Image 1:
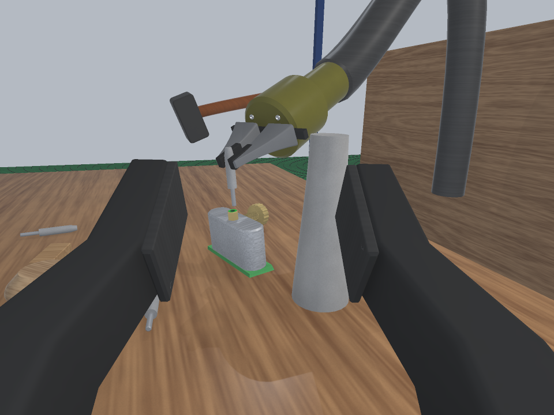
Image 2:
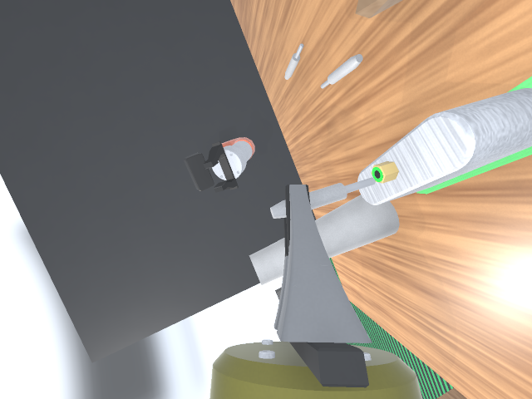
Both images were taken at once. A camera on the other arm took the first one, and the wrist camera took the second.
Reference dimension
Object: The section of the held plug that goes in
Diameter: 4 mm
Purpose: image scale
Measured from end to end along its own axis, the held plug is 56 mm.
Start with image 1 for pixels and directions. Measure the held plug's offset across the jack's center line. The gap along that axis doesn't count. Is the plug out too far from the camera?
Yes

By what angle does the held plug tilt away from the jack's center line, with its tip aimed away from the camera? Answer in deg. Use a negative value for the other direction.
0.0

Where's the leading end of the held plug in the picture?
(234, 206)

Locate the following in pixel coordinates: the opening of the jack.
(232, 210)

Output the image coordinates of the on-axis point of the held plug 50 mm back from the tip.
(228, 153)

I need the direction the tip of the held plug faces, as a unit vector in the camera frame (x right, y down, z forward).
[0.06, 0.94, 0.34]

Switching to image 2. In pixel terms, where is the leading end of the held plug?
(373, 180)

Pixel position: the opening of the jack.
(377, 174)

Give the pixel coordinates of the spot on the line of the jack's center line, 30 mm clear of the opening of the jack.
(325, 190)

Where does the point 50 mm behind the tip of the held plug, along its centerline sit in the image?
(283, 209)

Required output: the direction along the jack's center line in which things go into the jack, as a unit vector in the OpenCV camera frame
[0.95, -0.29, 0.11]

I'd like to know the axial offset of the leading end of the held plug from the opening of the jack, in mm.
4 mm

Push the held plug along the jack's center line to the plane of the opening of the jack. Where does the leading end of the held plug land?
(380, 178)

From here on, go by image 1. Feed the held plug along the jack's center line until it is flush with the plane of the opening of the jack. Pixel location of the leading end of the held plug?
(234, 209)
